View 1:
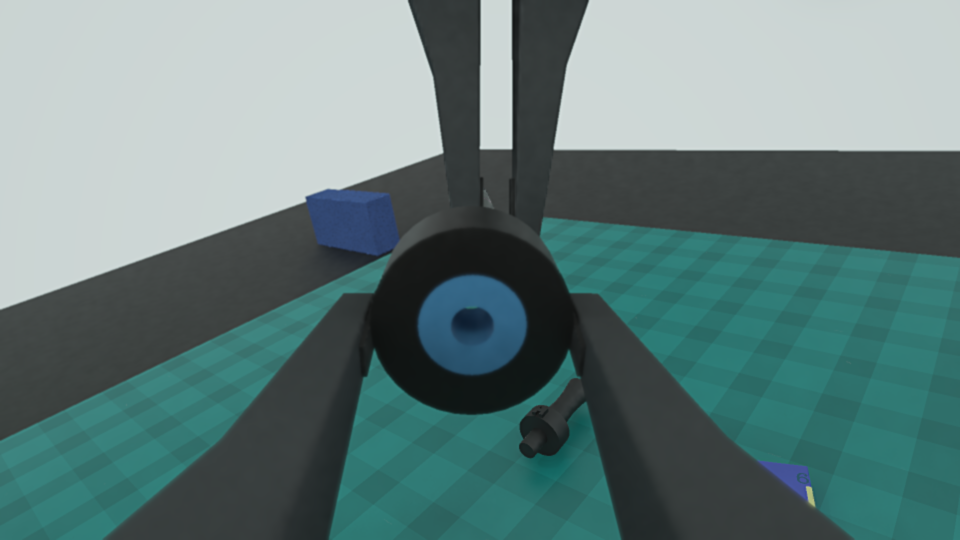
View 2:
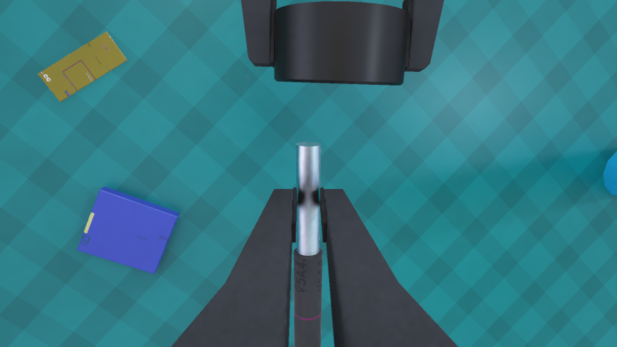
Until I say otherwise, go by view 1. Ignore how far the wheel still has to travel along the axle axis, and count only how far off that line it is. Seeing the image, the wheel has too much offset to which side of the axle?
The left
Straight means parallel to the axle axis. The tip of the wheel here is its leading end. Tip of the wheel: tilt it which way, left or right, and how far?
2° to the left
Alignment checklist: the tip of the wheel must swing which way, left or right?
left
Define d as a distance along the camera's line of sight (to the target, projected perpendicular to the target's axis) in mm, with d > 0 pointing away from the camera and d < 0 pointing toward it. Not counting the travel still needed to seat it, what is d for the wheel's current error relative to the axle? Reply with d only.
-5
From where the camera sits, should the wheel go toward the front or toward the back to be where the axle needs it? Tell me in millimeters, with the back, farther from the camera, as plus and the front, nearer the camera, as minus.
+5 mm
